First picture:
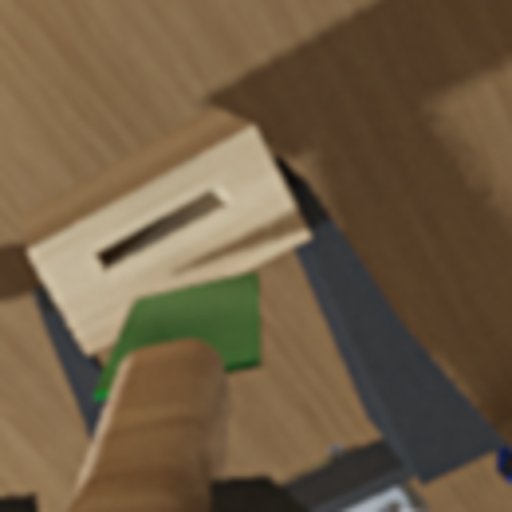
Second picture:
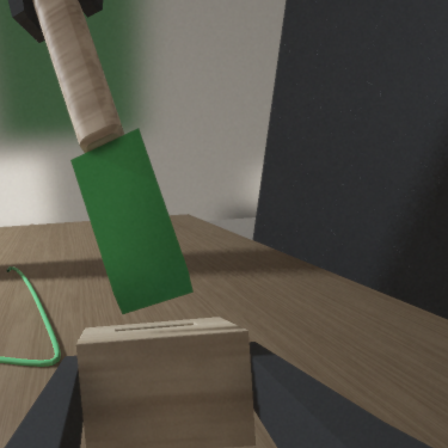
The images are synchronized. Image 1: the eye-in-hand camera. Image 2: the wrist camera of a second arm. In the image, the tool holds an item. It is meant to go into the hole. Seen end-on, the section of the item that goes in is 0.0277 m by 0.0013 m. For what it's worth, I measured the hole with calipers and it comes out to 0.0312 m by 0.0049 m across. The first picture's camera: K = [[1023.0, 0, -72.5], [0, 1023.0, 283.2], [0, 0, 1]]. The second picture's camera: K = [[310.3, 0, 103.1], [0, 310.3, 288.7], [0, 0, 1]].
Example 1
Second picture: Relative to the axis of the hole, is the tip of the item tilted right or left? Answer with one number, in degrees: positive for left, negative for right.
-14
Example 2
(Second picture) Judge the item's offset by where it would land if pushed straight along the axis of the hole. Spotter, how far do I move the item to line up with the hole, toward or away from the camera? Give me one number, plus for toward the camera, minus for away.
-12 mm
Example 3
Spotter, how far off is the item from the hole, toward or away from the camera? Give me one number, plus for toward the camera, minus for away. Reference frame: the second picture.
+12 mm
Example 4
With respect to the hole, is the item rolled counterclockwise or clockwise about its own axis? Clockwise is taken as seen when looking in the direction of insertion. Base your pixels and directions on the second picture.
clockwise
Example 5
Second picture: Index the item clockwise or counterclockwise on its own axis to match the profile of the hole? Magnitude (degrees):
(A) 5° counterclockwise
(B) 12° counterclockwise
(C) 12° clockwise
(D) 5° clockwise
B
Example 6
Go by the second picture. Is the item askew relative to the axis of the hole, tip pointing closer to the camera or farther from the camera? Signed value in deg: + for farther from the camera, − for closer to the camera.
-7
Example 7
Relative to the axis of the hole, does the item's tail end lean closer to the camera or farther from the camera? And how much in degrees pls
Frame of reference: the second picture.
farther, 7°
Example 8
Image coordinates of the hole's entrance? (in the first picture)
(161, 228)
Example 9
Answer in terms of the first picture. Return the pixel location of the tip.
(195, 284)
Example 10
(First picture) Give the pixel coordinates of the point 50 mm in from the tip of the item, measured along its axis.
(180, 357)
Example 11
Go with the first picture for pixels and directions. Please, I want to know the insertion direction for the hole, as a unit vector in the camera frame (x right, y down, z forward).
[0.04, -0.27, 0.96]
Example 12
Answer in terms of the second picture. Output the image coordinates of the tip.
(157, 303)
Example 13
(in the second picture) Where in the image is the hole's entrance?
(155, 326)
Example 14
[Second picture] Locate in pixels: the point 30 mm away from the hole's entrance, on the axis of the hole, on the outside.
(148, 250)
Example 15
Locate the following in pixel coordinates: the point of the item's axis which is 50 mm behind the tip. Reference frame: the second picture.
(113, 174)
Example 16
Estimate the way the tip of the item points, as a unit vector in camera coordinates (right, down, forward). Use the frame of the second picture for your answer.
[0.30, 0.95, -0.09]
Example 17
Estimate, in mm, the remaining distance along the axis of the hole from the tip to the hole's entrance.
10 mm
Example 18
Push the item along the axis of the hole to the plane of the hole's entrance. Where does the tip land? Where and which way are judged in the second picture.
(159, 332)
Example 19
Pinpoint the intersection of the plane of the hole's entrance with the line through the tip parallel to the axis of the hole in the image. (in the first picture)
(185, 272)
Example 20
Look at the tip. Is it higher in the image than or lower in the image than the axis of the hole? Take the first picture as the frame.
lower
